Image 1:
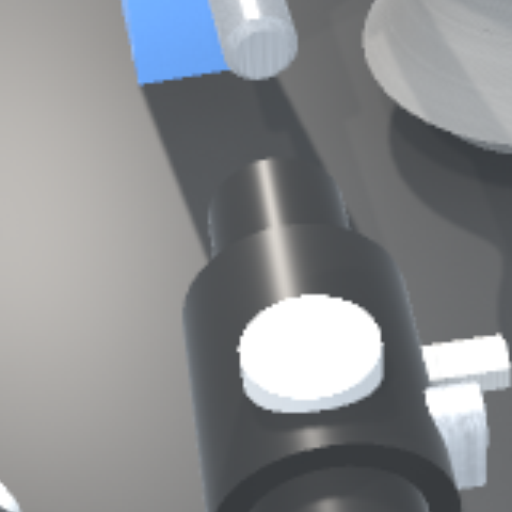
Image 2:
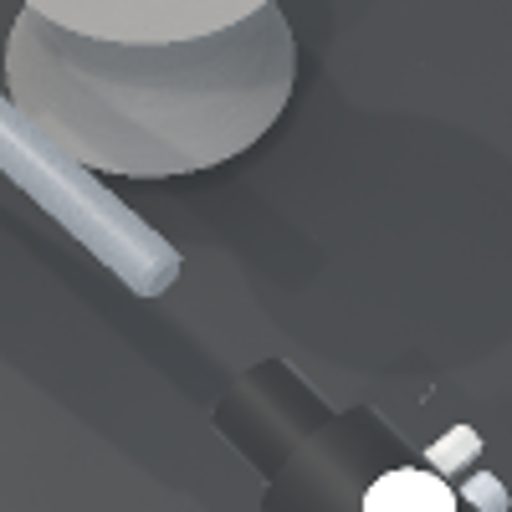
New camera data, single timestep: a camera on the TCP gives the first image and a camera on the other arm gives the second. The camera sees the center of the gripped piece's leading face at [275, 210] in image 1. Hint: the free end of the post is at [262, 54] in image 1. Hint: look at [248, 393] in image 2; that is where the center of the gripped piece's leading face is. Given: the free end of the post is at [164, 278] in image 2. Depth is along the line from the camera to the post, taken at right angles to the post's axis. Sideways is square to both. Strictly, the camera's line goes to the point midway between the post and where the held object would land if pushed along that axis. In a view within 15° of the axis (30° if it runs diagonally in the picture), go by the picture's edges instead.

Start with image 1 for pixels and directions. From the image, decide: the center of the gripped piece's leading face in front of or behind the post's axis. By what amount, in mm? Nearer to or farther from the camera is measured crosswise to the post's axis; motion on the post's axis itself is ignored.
behind, 3.8 mm
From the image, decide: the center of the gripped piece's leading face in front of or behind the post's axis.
behind
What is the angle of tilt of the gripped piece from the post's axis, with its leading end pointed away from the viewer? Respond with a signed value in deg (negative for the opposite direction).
3
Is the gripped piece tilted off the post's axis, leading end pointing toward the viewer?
no
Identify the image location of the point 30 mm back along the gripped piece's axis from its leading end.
[315, 424]
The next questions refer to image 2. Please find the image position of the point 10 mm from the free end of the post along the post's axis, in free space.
[213, 323]
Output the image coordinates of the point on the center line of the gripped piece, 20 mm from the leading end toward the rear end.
[345, 490]
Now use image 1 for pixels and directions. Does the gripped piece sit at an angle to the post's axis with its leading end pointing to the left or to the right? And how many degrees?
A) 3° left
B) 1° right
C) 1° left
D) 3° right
D
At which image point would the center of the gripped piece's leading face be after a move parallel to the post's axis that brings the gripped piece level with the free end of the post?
[241, 90]
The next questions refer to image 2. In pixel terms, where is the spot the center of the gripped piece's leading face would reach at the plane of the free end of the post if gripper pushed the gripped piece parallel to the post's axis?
[151, 305]
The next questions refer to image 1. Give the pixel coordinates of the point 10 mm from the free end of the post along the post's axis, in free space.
[279, 112]
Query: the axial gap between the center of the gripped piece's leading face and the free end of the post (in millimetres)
19.8 mm
